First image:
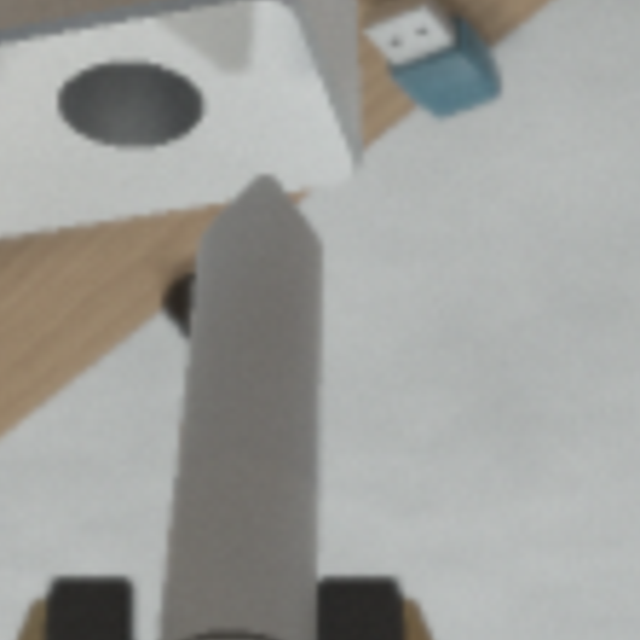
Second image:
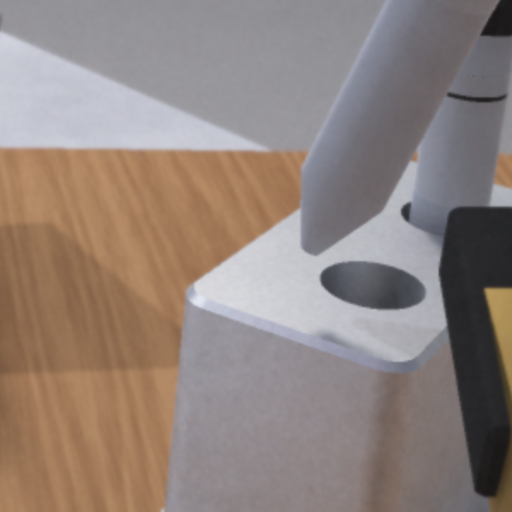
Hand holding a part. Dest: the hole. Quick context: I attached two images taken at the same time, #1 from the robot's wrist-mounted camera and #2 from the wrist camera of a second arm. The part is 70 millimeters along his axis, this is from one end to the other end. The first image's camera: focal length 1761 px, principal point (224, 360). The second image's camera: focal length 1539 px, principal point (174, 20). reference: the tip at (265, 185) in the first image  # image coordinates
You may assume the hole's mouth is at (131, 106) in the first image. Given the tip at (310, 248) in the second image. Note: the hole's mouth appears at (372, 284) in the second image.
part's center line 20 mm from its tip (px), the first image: (254, 355)
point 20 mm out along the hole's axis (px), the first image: (124, 322)
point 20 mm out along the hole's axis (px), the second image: (395, 121)
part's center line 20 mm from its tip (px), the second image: (387, 103)
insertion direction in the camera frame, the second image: [-0.09, 0.95, 0.29]
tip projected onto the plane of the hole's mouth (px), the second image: (303, 306)
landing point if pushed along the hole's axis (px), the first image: (264, 112)
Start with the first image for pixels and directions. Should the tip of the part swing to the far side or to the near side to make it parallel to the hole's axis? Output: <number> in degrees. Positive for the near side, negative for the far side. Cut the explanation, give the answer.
20
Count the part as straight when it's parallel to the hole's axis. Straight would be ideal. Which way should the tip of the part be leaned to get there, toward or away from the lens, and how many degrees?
Toward the lens, 20°
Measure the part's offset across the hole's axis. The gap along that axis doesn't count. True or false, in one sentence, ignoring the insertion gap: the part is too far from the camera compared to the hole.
True, it is too far from the camera.
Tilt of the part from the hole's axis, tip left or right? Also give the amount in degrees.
right, 4°
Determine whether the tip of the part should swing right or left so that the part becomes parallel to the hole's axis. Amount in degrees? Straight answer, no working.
left, 4°
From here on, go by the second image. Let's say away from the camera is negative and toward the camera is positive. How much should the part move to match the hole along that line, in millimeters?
-8.2 mm
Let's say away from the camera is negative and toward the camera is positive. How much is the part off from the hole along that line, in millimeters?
+8.2 mm
